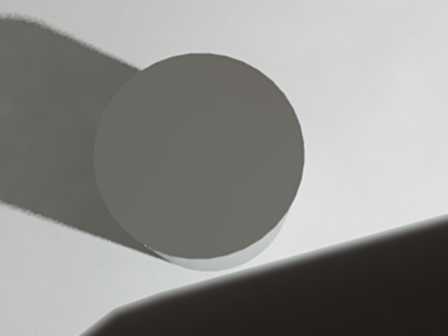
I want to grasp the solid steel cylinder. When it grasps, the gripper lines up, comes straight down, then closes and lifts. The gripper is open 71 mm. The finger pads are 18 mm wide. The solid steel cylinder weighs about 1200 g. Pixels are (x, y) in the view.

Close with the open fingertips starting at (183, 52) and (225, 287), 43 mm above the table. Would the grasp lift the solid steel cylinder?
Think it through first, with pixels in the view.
Way in: clear.
The fingers overlap it by 18 mm from their tips.
Width at the pads: 56 mm
Once gripped, the pads press on it head-on.
Weight: about 1200 g
Center of mass: (205, 173), 0 mm horizontally from the middle of where it's gripped
The pads can hold that.
Answer: Yes
